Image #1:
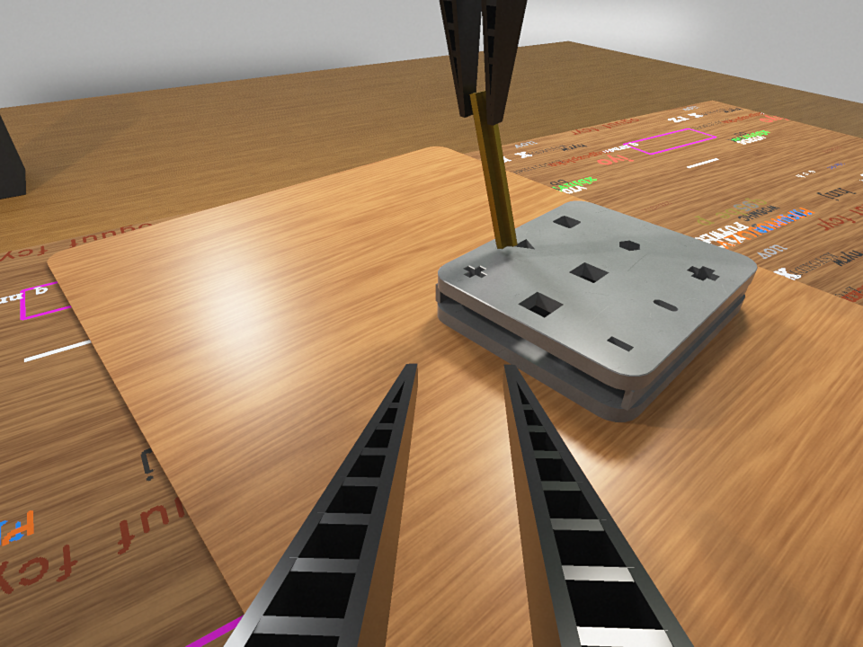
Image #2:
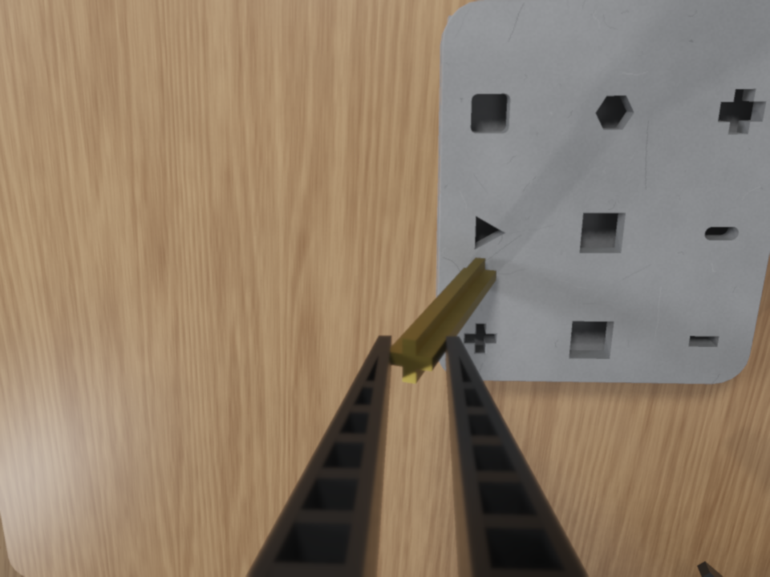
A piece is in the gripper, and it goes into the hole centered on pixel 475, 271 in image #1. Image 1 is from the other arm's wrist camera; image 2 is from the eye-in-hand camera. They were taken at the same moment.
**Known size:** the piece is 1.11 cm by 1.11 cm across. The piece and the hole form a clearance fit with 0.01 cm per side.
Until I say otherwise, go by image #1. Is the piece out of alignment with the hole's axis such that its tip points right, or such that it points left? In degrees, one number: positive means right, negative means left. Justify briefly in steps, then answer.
Tip at [506, 245]
50 mm back along its center line: [489, 142]
If it were straight, that would be at [516, 145]
The difference has a component of 27.2 px left
At about 2.21 px/mm, that's 27.2 / 2.21 = 12.3 mm
Its rear end leans asin(12.3 / 50) = 14° that way, so its tip points right
So: 14
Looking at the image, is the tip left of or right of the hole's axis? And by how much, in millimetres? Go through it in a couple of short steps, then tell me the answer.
Tip at [506, 245], hole at [475, 271]
Gap along the axis ≈ 4.0 mm
Pushed straight in, it lands at [506, 252]
Its miss has a component of 29.4 px right
Scale that way ≈ 2.05 px/mm
Offset = 29.4 / 2.05 = 14.3 mm
So: 14.3 mm right
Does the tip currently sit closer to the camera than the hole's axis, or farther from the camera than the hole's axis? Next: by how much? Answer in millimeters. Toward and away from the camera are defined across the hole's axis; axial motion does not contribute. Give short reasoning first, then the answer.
Image #1: tip at [506, 245], hole at [475, 271]
Image #2: tip at [479, 273], hole at [480, 338]
Let g be the gap along the axis, d the offset away from image #1's camera, and s the offset to the right in image #1
s ≈ 14.3 mm
In image #1 it looks 13.9 mm out along the axis: 0.86 g + 0.51 d - 0.02 s = 13.9
In image #2 it looks -21.2 mm out along the axis: 0.4 g - 0.84 d - 0.37 s = -21.2
Solving: g = 4.1 mm, d = 20.9 mm
So: 20.9 mm farther
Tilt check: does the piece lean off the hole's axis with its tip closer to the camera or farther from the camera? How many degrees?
11 degrees closer
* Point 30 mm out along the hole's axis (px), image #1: [478, 213]
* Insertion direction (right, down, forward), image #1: [0.00, 0.80, 0.60]
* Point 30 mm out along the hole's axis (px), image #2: [489, 377]
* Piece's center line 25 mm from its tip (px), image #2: [460, 297]
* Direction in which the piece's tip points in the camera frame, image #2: [0.36, -0.30, 0.88]
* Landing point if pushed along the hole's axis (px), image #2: [478, 270]
